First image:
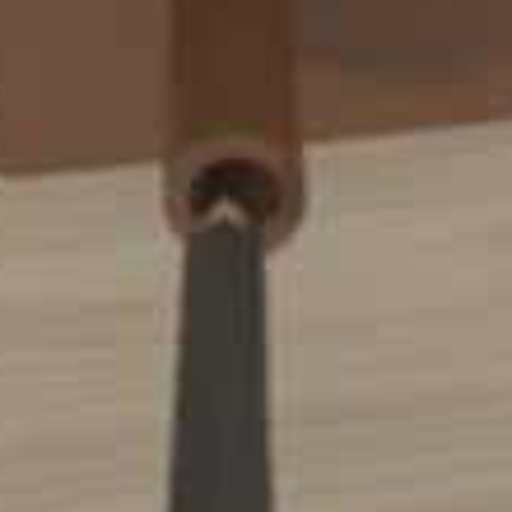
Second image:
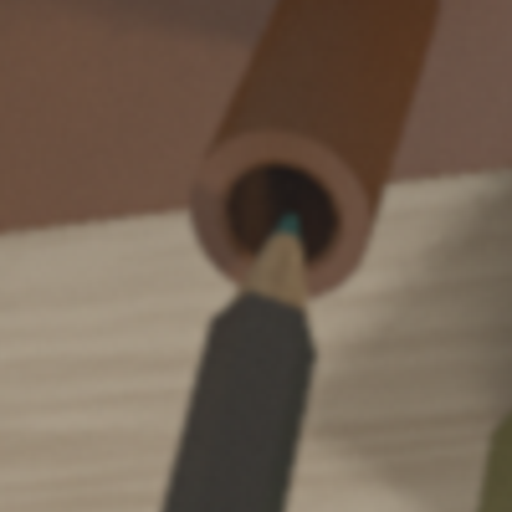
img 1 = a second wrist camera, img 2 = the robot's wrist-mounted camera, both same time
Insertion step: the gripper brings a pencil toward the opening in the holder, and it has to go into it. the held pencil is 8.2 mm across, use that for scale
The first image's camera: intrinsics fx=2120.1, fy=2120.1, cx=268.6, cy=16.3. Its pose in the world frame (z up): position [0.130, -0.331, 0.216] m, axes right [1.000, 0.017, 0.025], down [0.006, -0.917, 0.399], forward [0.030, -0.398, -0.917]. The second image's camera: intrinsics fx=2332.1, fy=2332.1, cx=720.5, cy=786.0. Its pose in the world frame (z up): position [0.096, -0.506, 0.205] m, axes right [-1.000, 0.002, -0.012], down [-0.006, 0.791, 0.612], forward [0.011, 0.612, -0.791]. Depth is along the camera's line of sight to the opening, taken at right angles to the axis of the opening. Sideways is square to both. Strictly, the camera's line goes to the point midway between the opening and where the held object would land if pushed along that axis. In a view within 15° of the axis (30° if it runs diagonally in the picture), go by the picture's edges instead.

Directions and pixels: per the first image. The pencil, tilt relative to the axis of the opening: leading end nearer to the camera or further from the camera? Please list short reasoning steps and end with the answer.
If it were straight, the pencil would be seen about 28° from end-on
It's seen about 20° from end-on
Its tail end leans 28 - 20 = 8° nearer to the camera, so its leading end points further from the camera
Answer: further
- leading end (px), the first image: (226, 201)
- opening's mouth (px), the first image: (234, 200)
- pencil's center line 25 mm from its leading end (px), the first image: (224, 299)
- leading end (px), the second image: (290, 219)
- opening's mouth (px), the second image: (280, 218)
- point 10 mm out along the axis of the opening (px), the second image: (258, 274)
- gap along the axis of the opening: 0.2 mm
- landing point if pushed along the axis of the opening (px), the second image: (291, 218)
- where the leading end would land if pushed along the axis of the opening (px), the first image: (225, 200)
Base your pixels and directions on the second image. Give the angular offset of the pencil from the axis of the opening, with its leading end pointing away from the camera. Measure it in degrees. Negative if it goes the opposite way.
-8
